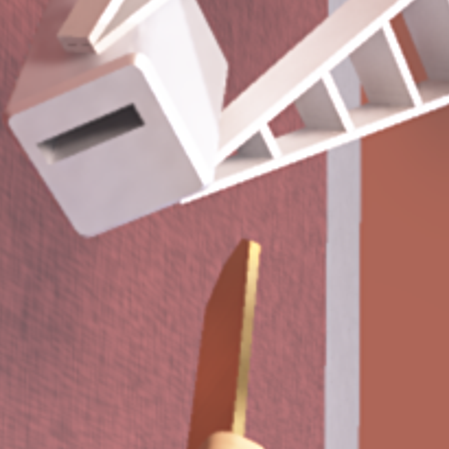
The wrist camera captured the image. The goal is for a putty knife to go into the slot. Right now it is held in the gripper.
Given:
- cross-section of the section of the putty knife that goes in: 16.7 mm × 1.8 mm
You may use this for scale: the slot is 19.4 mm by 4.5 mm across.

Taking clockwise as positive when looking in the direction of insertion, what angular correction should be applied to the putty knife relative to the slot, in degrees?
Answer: 34°
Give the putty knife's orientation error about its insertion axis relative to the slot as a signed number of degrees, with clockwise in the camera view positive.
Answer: -34°
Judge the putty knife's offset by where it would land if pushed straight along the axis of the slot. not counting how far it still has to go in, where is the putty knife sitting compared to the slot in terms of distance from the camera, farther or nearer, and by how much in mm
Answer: farther, 15 mm
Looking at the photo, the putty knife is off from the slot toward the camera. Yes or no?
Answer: No
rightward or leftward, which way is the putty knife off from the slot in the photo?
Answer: rightward
